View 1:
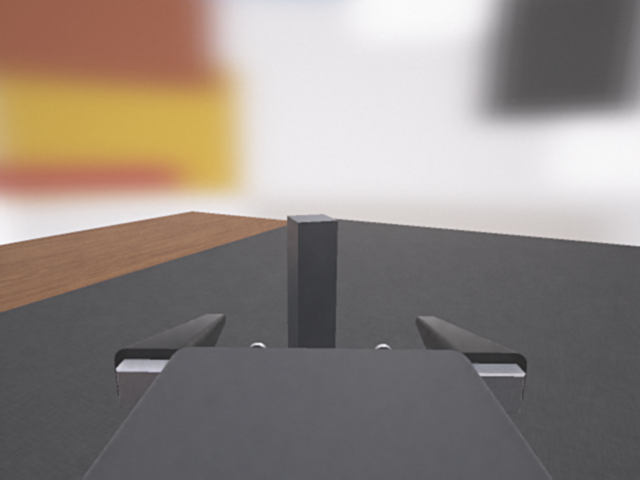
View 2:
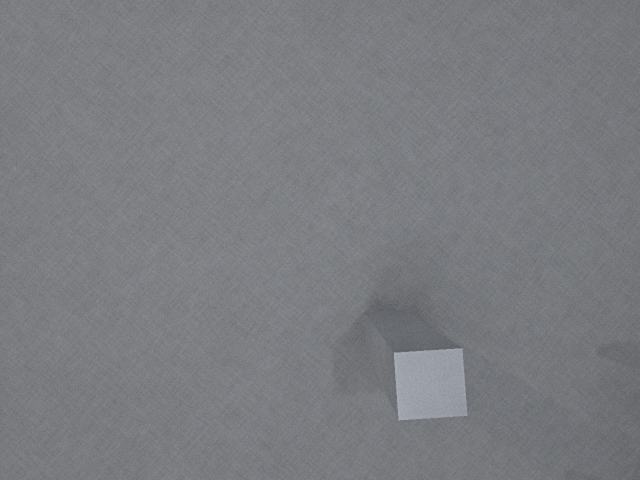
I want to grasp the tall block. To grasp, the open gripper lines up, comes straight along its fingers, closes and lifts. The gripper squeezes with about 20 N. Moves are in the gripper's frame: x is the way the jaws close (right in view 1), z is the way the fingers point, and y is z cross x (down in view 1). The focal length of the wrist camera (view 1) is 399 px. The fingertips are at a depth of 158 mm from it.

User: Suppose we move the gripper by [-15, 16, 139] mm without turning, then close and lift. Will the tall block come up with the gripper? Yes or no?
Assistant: Yes

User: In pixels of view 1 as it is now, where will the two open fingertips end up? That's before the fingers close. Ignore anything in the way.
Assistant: [250, 261] and [351, 262]

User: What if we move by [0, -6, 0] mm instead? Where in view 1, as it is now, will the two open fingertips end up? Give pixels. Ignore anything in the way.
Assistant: [225, 303] and [416, 306]

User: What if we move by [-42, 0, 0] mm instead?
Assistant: [121, 317] and [310, 319]

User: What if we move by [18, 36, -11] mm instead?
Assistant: [270, 417] and [463, 419]

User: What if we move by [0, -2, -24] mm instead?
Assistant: [208, 342] and [432, 345]
